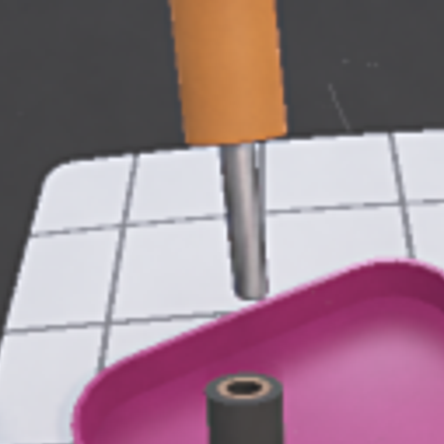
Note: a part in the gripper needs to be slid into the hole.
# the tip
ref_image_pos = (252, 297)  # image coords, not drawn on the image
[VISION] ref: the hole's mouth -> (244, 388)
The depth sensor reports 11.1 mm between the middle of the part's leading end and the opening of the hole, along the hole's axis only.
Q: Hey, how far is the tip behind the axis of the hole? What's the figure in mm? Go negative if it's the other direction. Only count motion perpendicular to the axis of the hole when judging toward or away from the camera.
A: -0.3
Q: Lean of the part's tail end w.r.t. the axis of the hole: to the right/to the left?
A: left
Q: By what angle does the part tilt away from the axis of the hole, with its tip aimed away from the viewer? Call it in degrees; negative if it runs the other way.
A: -3
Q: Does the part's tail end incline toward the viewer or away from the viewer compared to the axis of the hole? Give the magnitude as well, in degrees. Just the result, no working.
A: away, 3°
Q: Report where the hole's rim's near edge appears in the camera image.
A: (244, 395)
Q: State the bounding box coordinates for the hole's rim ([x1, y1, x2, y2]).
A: [225, 380, 262, 395]
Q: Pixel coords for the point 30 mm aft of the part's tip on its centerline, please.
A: (224, 26)
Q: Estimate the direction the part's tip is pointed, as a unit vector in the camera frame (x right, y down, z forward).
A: [0.10, 0.91, 0.40]
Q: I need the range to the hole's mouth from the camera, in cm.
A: 11.2 cm
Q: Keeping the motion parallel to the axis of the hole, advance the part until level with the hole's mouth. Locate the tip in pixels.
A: (255, 388)
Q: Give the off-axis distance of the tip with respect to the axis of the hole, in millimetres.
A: 1.3 mm
